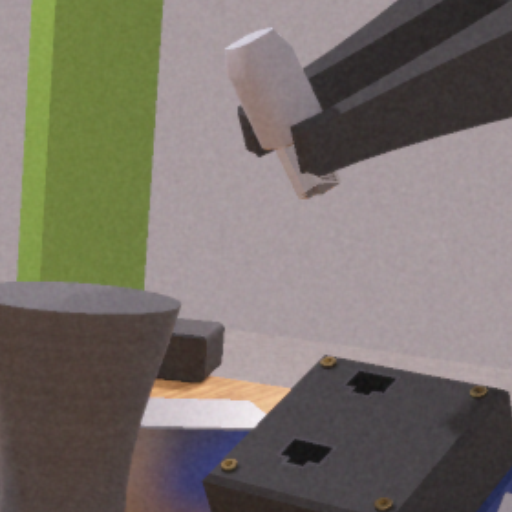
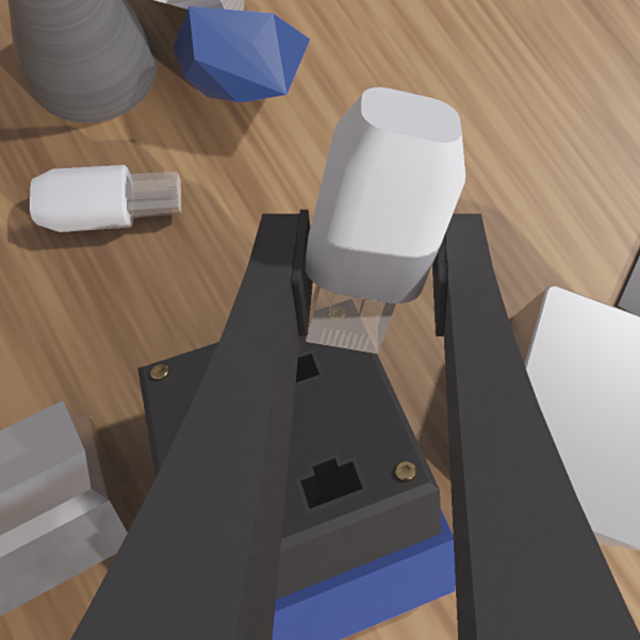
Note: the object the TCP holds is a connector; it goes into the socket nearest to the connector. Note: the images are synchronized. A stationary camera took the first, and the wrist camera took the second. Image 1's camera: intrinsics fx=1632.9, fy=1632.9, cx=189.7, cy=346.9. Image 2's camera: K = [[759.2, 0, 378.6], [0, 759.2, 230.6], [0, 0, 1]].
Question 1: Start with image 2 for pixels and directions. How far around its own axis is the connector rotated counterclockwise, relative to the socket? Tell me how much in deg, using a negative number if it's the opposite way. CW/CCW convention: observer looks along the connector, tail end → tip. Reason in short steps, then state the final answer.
Across its tip, its midline runs from (307, 327) to (377, 339)
Matched to the socket, that would run from (308, 337) to (375, 329)
So it's rolled about 21° clockwise
Answer: -21

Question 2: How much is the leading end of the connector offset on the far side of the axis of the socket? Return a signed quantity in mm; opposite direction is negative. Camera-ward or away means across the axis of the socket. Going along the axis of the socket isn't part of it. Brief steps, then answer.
Image 2: tip at (342, 333), socket at (331, 484)
Image 1: tip at (320, 189), socket at (371, 381)
Let g be the gap along the axis, d the offset away from image 2's camera, and s the offset to the right in image 2
s ≈ 7.6 mm
In image 2 it looks 22.0 mm out along the axis: 0.48 g + 0.88 d - 0.04 s = 22.0
In image 1 it looks 50.3 mm out along the axis: 0.83 g - 0.39 d + 0.4 s = 50.3
Solving: g = 54.8 mm, d = -4.5 mm
Answer: -4.5

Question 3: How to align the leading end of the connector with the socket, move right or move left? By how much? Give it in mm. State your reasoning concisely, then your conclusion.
Tip at (342, 333), socket at (331, 484)
Gap along the axis ≈ 54.7 mm
Pushed straight in, it lands at (370, 495)
Its miss has a component of 35.8 px right
Scale that way ≈ 4.73 px/mm
Offset = 35.8 / 4.73 = 7.6 mm
Answer: left, 7.6 mm

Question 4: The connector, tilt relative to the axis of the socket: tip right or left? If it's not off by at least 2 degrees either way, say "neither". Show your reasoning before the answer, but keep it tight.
Tip at (342, 333)
30 mm back along its center line: (388, 187)
If it were straight, that would be at (319, 193)
The difference has a component of 69.8 px right
At about 7.36 px/mm, that's 69.8 / 7.36 = 9.5 mm
Its tail end leans asin(9.5 / 30) = 18° that way, so its tip points left
Answer: left

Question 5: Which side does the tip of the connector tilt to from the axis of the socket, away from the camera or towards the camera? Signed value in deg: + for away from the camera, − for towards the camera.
0

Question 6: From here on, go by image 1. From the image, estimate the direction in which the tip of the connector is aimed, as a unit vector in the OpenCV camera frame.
[0.44, 0.85, 0.27]

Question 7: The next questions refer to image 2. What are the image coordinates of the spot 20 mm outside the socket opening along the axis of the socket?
(319, 435)

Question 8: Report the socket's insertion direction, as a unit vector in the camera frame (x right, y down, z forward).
[0.07, 0.72, 0.69]

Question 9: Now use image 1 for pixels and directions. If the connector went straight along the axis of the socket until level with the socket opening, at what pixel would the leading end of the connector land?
(359, 366)
